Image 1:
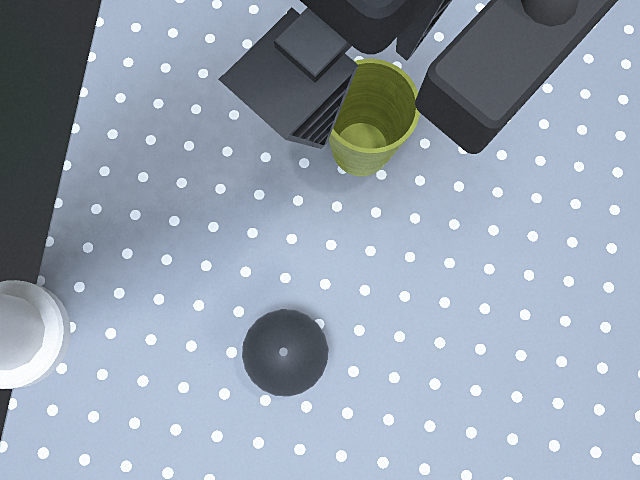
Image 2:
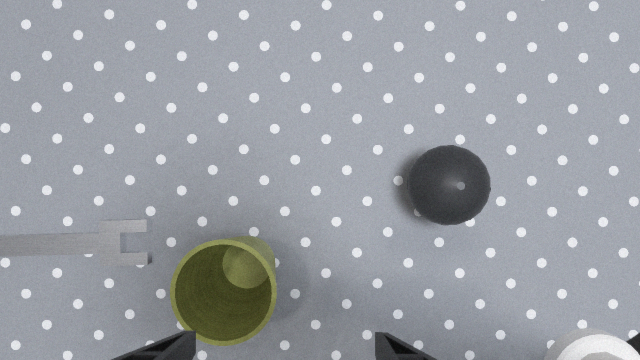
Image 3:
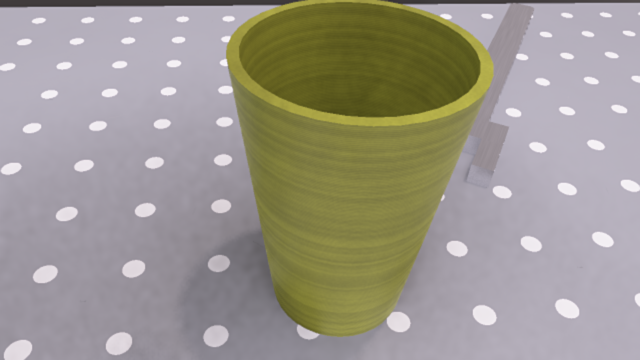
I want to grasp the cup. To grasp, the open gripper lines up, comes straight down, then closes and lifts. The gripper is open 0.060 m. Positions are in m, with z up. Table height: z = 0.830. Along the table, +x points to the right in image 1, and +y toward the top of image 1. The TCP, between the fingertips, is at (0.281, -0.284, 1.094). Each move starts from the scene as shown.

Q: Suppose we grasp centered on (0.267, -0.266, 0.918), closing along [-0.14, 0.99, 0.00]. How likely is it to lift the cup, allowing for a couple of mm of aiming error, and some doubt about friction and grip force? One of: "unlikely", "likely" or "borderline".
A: unlikely

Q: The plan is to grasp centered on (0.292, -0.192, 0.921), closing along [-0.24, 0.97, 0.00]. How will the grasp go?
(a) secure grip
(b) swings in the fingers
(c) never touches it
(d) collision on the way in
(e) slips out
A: a

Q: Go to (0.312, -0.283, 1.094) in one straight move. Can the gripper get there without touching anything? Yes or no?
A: Yes

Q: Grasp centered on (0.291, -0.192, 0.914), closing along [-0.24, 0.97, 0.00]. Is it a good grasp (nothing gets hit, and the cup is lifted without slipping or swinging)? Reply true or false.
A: true

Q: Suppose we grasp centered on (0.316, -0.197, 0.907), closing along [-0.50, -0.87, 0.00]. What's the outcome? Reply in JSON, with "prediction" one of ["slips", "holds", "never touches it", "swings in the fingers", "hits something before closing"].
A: {"prediction": "holds"}
